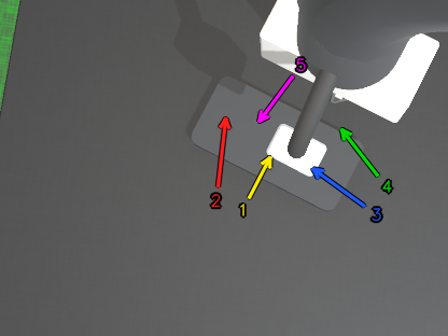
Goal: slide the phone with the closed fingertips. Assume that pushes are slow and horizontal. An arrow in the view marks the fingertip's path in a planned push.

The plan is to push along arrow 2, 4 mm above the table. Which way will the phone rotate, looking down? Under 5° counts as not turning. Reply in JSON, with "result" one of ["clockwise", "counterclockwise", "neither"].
{"result": "clockwise"}
